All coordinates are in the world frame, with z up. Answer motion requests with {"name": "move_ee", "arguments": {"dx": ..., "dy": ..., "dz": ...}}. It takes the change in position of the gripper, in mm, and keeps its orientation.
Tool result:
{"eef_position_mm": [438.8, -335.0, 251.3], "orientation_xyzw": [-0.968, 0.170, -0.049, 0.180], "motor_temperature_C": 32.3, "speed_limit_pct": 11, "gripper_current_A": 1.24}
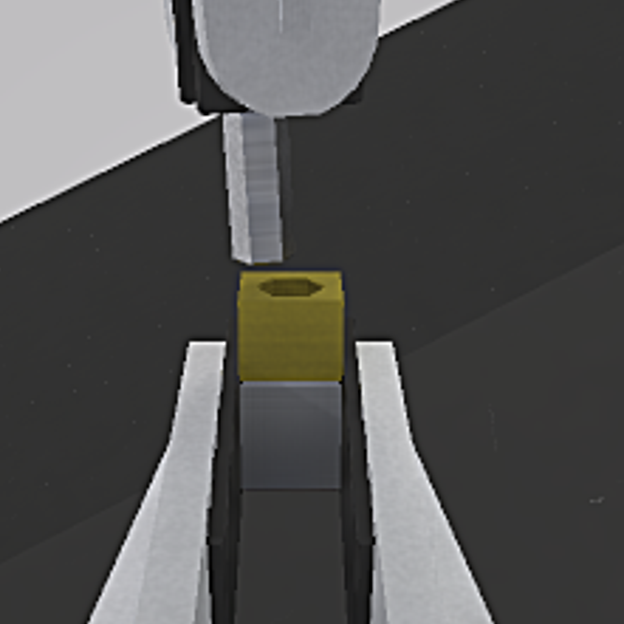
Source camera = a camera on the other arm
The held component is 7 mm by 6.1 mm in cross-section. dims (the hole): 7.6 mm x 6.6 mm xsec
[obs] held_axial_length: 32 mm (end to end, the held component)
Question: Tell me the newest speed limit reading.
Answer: 11%
